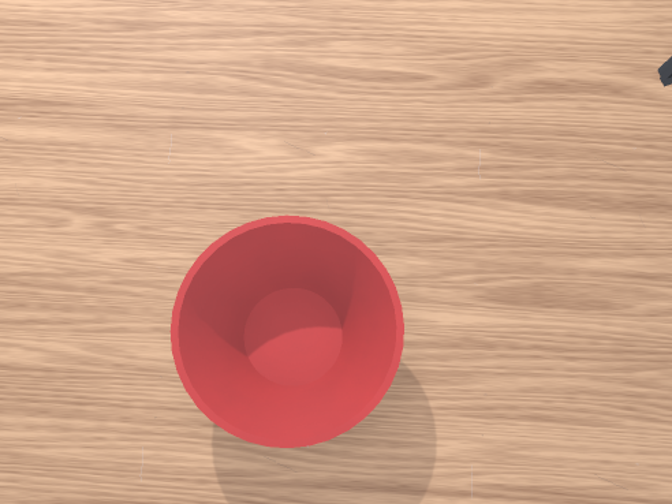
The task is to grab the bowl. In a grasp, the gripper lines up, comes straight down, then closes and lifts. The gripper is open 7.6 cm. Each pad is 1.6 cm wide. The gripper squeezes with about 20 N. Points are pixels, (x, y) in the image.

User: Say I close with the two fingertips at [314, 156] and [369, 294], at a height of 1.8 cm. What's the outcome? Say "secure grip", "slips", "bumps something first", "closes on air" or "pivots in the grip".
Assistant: bumps something first
